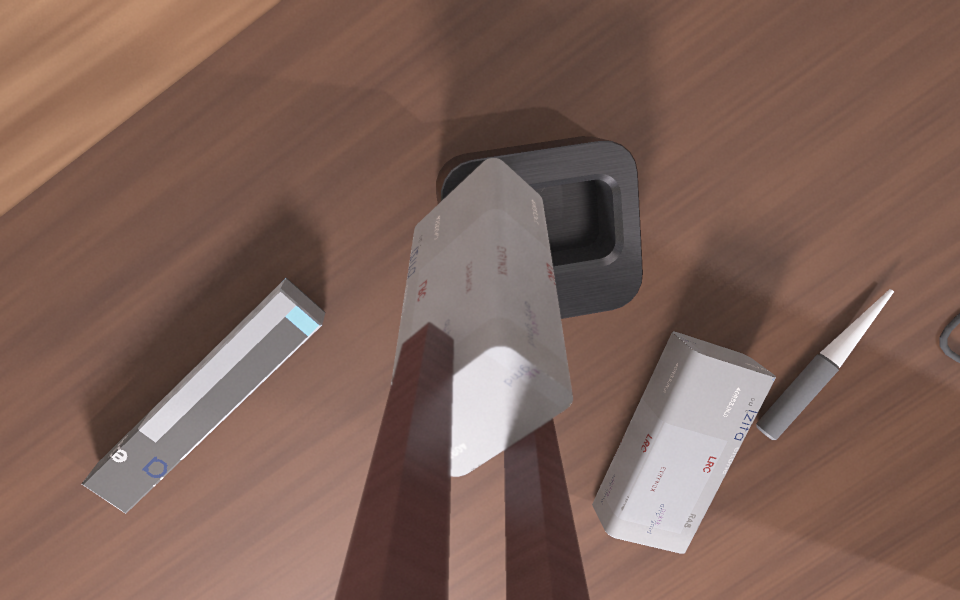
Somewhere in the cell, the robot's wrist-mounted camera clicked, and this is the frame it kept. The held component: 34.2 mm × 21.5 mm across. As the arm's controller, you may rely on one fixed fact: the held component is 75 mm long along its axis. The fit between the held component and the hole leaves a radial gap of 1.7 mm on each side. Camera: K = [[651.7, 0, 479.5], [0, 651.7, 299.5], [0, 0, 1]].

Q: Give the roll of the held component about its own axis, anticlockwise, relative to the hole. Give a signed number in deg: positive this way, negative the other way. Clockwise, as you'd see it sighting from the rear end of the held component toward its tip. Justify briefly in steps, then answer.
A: Across its tip, its midline runs from (449, 193) to (504, 239)
Matched to the hole, that would run from (473, 183) to (481, 249)
So it's rolled about 40° anticlockwise
=> 40

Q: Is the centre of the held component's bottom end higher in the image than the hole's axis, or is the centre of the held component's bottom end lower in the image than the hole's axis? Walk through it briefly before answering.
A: Tip at (477, 217), hole at (556, 228)
Gap along the axis ≈ 9.5 mm
Pushed straight in, it lands at (473, 211)
Its miss has a component of 19.0 px toward the top of the picture
Scale that way ≈ 3.3 px/mm
Offset = 19.0 / 3.3 = 5.8 mm
=> Higher

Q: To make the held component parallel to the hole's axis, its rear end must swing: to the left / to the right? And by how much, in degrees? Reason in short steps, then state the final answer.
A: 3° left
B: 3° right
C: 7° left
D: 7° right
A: Tip at (477, 217)
50 mm back along its center line: (476, 332)
If it were straight, that would be at (509, 261)
The difference has a component of 29.8 px to the left
At about 4.59 px/mm, that's 29.8 / 4.59 = 6.5 mm
Its rear end leans asin(6.5 / 50) = 7° that way, so its tip points to the right
=> D

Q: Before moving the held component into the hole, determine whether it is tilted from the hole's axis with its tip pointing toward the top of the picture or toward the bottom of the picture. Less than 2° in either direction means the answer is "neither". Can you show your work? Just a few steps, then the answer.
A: Tip at (477, 217)
50 mm back along its center line: (476, 332)
If it were straight, that would be at (509, 261)
The difference has a component of 74.8 px toward the bottom of the picture
At about 4.42 px/mm, that's 74.8 / 4.42 = 16.9 mm
Its rear end leans asin(16.9 / 50) = 20° that way, so its tip points toward the top of the picture
=> Up

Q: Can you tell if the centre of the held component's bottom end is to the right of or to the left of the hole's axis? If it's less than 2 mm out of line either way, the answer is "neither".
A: Left

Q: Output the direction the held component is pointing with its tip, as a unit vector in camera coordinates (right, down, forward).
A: [0.00, -0.61, 0.79]

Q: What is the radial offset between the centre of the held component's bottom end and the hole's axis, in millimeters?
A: 26.2
